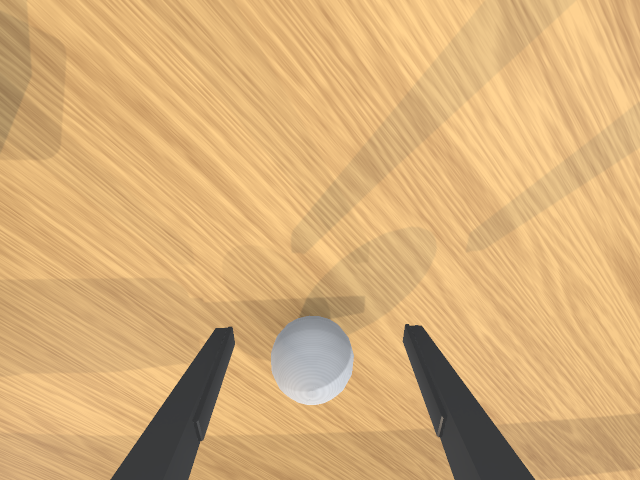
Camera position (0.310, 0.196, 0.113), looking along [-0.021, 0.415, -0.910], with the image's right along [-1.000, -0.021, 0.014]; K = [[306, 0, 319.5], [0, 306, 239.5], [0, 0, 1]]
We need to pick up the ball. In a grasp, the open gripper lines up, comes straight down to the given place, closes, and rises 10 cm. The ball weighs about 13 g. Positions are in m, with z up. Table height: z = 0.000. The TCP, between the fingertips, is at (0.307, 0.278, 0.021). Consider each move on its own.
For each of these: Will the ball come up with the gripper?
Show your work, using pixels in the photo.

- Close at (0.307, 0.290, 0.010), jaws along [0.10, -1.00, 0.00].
Open fingertips: (313, 274) and (325, 392)
Their height above the table: 0.010 m
Way in: clear.
The fingers overlap it by 0.024 m from their tips.
Width at the pads: 0.033 m
Once gripped, the pads press on it head-on.
Weight: about 13 g
Center of mass: (312, 357), 0.004 m horizontally from the middle of where it's gripped
The pads can hold that.
Answer: Yes.

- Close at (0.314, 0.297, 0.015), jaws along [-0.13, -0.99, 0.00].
Open fingertips: (293, 410) and (312, 296)
Their height above the table: 0.015 m
Way in: clear.
The fingers overlap it by 0.019 m from their tips.
Width at the pads: 0.033 m
Once gripped, the pads press on it head-on.
Weight: about 13 g
Center of mass: (312, 357), 0.004 m horizontally from the middle of where it's gripped
The pads can hold that.
Answer: Yes.
